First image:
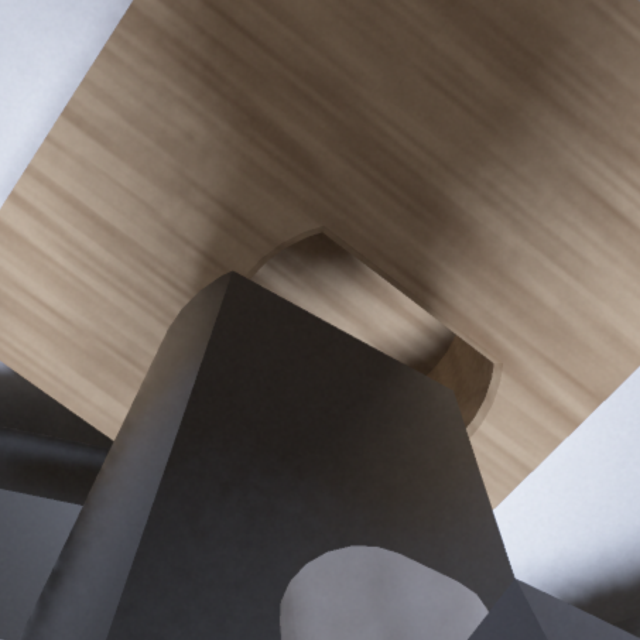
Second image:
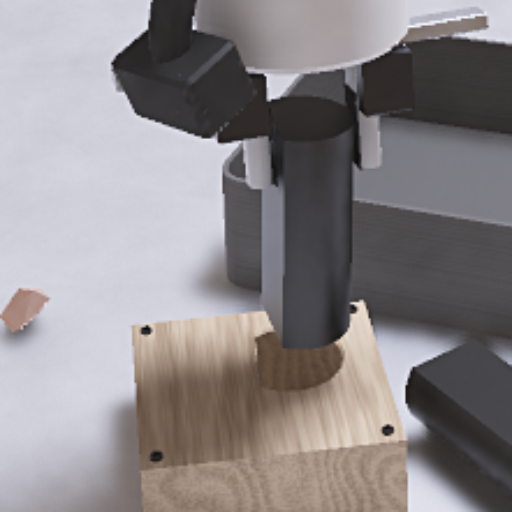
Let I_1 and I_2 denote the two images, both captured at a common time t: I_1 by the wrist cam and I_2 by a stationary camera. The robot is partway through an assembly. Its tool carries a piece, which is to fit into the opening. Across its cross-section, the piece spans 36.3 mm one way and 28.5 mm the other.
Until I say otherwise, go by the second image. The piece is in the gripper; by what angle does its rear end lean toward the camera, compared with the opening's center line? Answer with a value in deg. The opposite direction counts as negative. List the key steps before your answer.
If it were straight, the piece would be seen about 56° from end-on
It's seen about 57° from end-on
Its rear end leans 57 - 56 = 1° away from the camera, so its tip points toward the camera
Answer: -1
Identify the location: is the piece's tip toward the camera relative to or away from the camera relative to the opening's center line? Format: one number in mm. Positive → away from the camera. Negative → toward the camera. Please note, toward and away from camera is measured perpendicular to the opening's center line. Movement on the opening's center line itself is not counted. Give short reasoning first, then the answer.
The second image: tip at (299, 320), opening at (290, 356)
The first image: tip at (300, 400), opening at (357, 361)
Let g be the gap along the axis, d the offset away from the second image's camera, and s the offset to the right in the second image
s ≈ 3.9 mm
In the second image it looks 12.2 mm out along the axis: 0.82 g + 0.58 d = 12.2
In the first image it looks -7.4 mm across the axis (right is positive): 0.61 d - 0.79 s = -7.4
Solving: g = 19.9 mm, d = -7.1 mm
Answer: -7.1
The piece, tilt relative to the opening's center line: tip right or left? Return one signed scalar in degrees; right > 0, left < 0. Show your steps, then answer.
Tip at (299, 320)
50 mm back along its center line: (300, 195)
If it were straight, that would be at (296, 197)
The difference has a component of 4.8 px right
At about 2.87 px/mm, that's 4.8 / 2.87 = 1.7 mm
Its rear end leans asin(1.7 / 50) = 2° that way, so its tip points left
Answer: -2
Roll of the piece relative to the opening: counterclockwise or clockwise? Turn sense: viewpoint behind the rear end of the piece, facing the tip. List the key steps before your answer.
Across its tip, its midline runs from (261, 326) to (337, 314)
Matched to the opening, that would run from (260, 323) to (338, 317)
So it's rolled about 8° counterclockwise
Answer: Counterclockwise
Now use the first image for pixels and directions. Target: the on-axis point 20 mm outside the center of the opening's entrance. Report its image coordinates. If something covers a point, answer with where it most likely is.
(364, 418)
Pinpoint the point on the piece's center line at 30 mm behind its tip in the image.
(291, 542)
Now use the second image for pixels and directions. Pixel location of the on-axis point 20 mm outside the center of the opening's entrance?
(288, 309)
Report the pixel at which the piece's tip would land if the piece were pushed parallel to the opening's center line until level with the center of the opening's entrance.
(301, 368)
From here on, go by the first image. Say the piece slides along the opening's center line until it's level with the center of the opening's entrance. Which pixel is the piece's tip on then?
(302, 346)
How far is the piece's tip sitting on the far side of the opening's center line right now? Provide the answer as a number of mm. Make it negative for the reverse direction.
-2.6
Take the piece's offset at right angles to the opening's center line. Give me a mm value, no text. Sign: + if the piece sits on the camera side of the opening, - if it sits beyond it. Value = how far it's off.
2.6
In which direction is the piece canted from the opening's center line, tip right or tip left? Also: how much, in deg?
Right, 1°
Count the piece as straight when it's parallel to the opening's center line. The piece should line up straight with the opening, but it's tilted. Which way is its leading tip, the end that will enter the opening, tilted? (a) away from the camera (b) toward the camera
b
